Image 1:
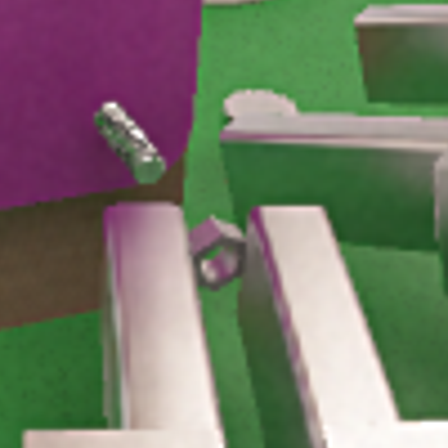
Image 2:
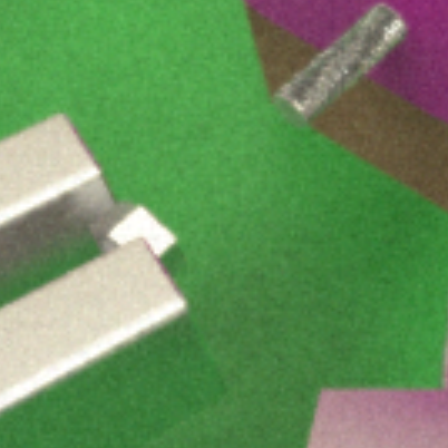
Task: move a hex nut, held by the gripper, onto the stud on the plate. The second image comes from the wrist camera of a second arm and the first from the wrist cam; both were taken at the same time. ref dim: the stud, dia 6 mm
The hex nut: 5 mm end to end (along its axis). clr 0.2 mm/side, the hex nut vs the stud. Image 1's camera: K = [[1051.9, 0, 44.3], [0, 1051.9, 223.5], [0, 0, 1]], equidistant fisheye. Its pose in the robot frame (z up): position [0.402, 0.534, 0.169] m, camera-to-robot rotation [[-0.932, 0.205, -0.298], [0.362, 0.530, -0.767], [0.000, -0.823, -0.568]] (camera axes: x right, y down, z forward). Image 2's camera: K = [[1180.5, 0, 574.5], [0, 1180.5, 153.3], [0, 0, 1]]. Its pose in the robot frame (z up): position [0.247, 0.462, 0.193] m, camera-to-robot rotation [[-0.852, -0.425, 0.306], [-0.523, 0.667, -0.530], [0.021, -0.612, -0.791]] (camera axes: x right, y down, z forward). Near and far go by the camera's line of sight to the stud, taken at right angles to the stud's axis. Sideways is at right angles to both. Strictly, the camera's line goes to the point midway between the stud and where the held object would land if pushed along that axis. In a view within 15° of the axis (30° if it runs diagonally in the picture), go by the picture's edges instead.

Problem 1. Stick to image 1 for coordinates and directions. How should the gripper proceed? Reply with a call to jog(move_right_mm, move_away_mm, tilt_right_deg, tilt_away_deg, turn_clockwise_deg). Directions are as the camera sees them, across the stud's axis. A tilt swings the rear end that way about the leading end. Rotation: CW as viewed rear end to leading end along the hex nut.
jog(0.0, 0.0, 0, 0, 0)
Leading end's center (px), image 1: (206, 245)
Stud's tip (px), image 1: (150, 170)
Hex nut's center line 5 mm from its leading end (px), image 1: (219, 263)
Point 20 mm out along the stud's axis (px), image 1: (197, 233)
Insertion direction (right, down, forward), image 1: [-0.30, -0.54, 0.78]
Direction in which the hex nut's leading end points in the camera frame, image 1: [-0.30, -0.54, 0.78]
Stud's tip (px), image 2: (288, 111)
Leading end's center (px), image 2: (154, 231)
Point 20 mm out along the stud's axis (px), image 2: (174, 213)
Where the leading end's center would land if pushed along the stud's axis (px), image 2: (288, 111)
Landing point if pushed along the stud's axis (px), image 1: (150, 170)
